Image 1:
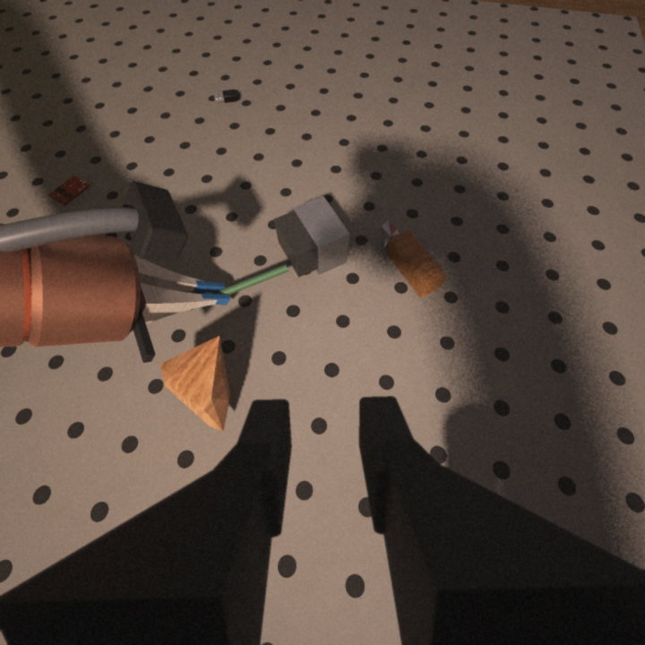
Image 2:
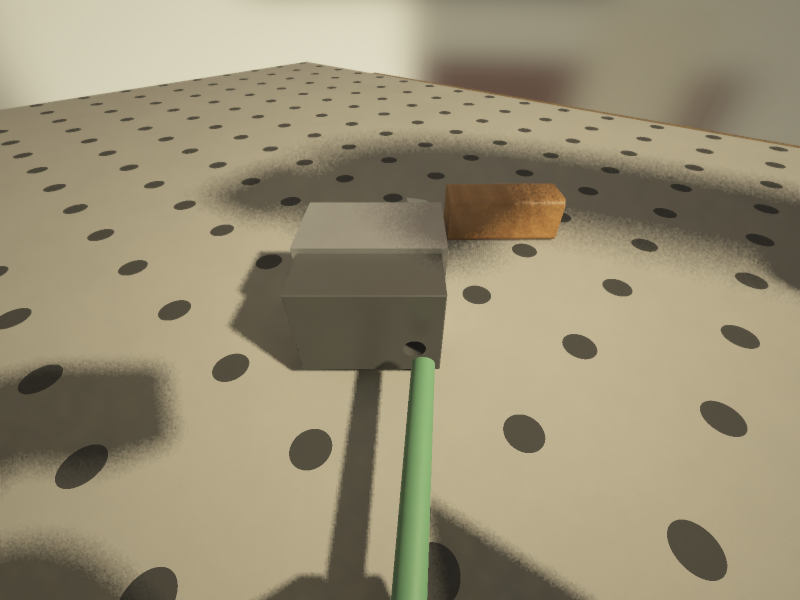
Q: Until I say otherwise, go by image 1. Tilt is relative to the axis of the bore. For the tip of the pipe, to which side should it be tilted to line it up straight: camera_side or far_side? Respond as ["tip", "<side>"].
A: ["tip", "far_side"]
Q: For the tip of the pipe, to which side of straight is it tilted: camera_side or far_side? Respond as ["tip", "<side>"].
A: ["tip", "camera_side"]
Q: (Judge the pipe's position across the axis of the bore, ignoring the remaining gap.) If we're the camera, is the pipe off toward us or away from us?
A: toward us
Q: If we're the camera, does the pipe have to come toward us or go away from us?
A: away from us
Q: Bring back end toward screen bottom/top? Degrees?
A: Toward screen bottom, 1.7°
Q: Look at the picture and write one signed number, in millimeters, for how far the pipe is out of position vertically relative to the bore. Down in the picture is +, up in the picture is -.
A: +0.9 mm
